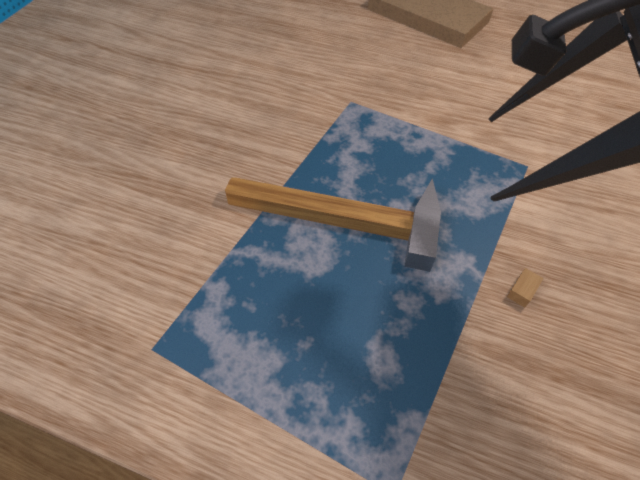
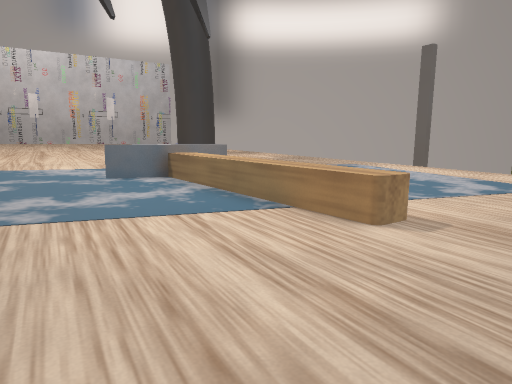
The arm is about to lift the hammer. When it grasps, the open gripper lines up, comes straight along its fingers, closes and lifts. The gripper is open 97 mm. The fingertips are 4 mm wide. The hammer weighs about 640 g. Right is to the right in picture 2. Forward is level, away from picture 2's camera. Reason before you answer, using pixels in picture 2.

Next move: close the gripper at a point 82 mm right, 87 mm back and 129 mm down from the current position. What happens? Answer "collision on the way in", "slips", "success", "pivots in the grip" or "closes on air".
Open fingertips: (191, 170) and (289, 165)
Their height above the table: 12 mm
Way in: clear.
The fingers overlap it by 13 mm from their tips.
Width at the pads: 28 mm
Once gripped, the pads press on it about 10° from head-on.
Weight: about 640 g
Center of mass: (184, 160)
That's more twist than the pads can resist.
Answer: pivots in the grip
